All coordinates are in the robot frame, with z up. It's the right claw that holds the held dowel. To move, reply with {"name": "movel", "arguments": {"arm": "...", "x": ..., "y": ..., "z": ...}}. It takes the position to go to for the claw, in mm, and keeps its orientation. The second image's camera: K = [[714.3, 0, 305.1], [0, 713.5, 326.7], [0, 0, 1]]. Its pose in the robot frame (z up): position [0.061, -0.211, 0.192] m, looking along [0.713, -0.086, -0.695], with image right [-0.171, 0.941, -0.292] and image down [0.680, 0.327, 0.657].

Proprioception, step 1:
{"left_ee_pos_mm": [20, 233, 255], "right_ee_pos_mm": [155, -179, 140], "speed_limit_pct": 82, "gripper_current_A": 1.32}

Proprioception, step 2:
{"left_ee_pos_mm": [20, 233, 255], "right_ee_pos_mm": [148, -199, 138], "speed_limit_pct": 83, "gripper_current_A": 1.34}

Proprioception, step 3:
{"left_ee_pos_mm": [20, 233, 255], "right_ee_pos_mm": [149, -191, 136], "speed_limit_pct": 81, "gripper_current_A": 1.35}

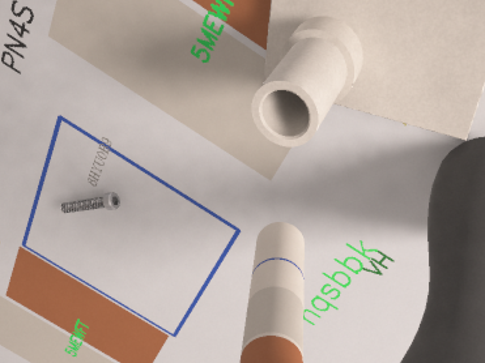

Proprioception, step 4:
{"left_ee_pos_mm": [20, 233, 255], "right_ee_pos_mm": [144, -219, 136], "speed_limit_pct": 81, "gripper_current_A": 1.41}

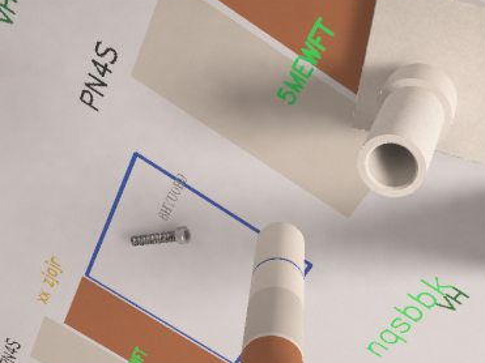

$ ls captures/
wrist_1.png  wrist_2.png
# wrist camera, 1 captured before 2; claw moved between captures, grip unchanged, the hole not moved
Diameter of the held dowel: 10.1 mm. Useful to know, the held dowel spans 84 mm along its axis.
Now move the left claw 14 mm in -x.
{"name": "movel", "arguments": {"arm": "left", "x": 6, "y": 233, "z": 255}}
